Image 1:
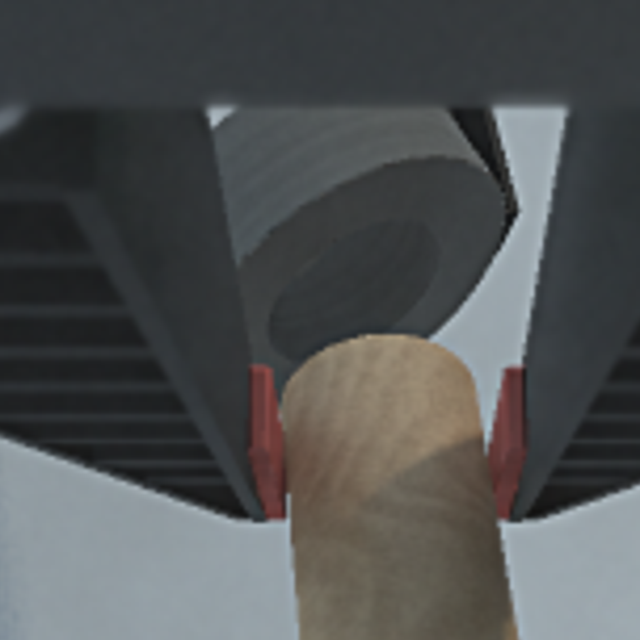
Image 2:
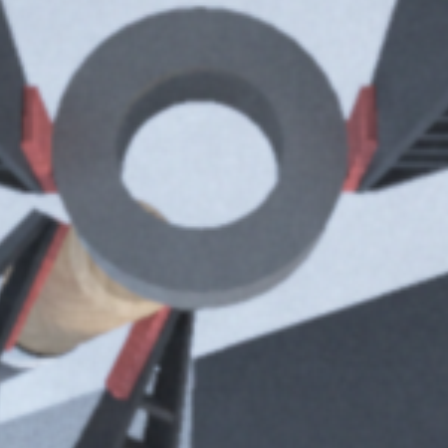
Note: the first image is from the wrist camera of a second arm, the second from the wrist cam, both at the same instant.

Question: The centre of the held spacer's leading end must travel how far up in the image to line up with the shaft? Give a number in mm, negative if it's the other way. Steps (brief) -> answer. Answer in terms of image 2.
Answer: Leading end at [199, 175], shaft at [132, 253]
Gap along the axis ≈ 22.9 mm
Pushed straight on, it lands at [142, 213]
Its miss has a component of 40.8 px up in the image
Scale that way ≈ 5.55 px/mm
Offset = 40.8 / 5.55 = 7.4 mm
Answer: -7.4
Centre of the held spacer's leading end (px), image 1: [355, 293]
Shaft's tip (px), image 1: [377, 391]
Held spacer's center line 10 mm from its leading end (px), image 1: [315, 234]
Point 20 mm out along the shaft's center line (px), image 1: [361, 263]
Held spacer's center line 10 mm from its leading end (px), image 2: [199, 156]
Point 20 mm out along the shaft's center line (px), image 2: [182, 224]
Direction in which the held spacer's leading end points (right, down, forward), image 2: [-0.01, 0.20, 0.98]
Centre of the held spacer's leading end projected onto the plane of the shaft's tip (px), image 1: [372, 436]
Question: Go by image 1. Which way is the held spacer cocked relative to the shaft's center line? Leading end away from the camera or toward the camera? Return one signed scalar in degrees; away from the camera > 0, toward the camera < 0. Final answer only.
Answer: 13
